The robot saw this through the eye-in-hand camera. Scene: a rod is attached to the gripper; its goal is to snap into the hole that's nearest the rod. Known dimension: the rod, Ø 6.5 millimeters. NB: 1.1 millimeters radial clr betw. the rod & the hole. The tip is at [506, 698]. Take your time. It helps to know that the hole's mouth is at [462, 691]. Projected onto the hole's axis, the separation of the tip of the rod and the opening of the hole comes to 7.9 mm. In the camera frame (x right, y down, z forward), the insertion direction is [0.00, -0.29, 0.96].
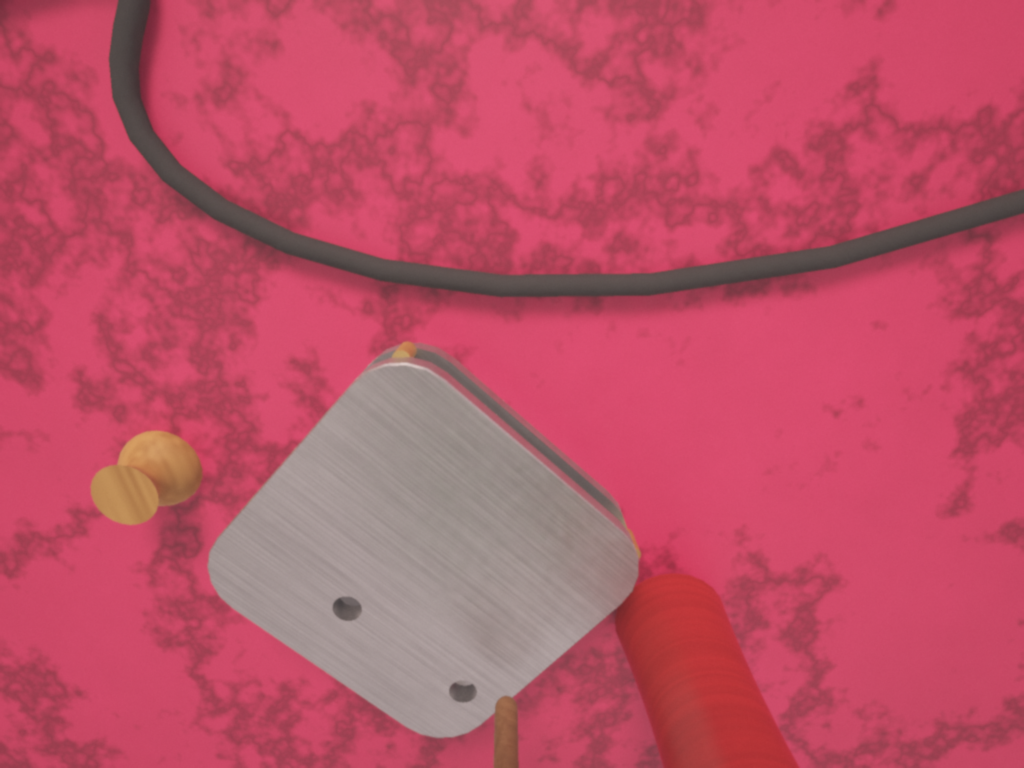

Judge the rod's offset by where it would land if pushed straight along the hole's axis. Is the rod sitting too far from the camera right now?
No

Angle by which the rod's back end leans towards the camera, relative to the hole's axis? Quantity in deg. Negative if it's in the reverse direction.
-4

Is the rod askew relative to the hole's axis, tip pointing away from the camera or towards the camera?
towards

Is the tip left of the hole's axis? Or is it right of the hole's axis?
right
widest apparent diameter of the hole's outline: 28 px
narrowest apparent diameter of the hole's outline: 22 px
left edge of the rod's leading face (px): [501, 698]
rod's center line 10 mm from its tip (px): [506, 731]
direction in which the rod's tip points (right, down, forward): [0.00, -0.35, 0.94]
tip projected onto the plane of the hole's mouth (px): [506, 676]
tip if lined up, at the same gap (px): [460, 714]
